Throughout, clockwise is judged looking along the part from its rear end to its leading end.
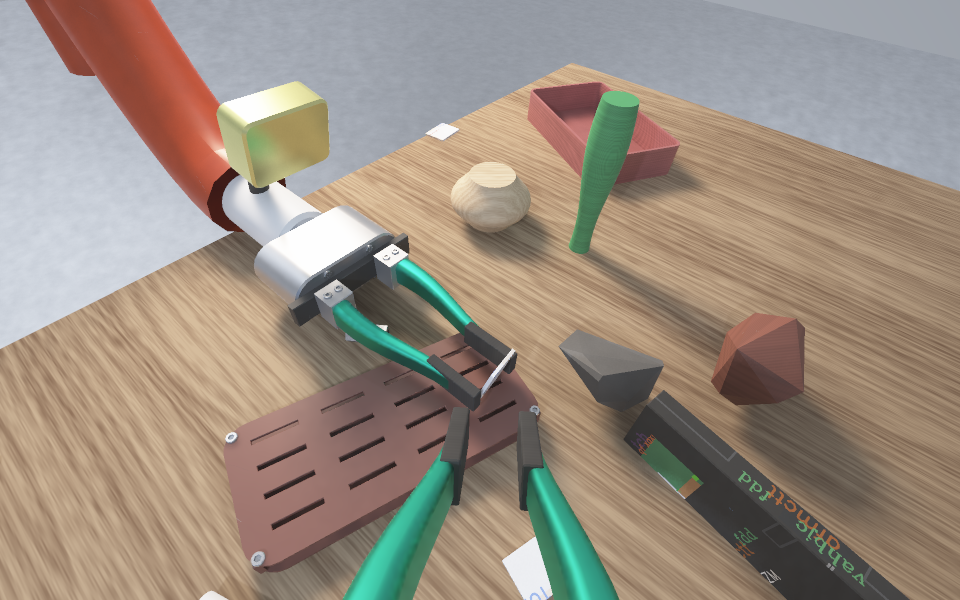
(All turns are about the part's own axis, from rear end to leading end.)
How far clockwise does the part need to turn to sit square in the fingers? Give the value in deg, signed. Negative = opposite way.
6
